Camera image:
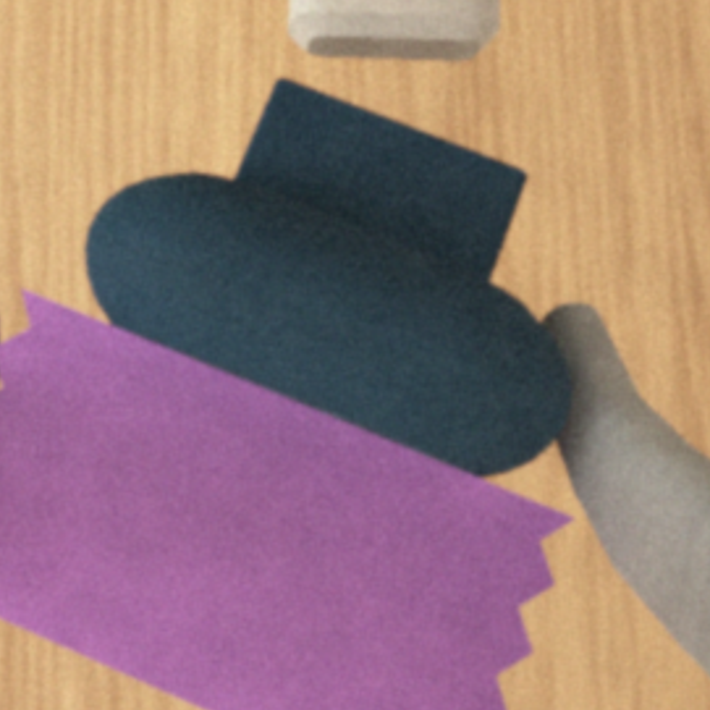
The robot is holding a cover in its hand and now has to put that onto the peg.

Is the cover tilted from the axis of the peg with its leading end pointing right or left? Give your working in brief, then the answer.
Leading end at (395, 143)
50 mm back along its center line: (206, 622)
If it were straight, that would be at (399, 661)
The difference has a component of 190.6 px left
At about 10.67 px/mm, that's 190.6 / 10.67 = 17.9 mm
Its tail end leans asin(17.9 / 50) = 21° that way, so its leading end points right
Answer: Right

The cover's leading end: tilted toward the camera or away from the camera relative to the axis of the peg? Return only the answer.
Away

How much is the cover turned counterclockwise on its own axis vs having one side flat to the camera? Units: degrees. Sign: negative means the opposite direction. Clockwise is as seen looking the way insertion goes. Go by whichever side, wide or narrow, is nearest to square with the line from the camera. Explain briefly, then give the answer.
Across its leading end, its midline runs from (277, 98) to (516, 190)
Square to the camera, that would run from (277, 97) to (515, 191)
So it's rolled about 1° counterclockwise
Answer: 1

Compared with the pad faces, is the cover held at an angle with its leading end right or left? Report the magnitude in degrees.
Right, 21°
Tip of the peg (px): (393, 48)
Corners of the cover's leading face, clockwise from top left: (277, 73), (531, 171), (503, 207), (278, 119)
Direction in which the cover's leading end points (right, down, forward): [0.38, -0.89, 0.27]
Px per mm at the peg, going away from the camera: 3.0
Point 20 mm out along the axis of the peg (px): (394, 236)
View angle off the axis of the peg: 72°
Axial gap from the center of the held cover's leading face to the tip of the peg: 10.1 mm
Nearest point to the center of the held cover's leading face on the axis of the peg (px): (394, 141)
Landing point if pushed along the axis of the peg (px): (395, 51)
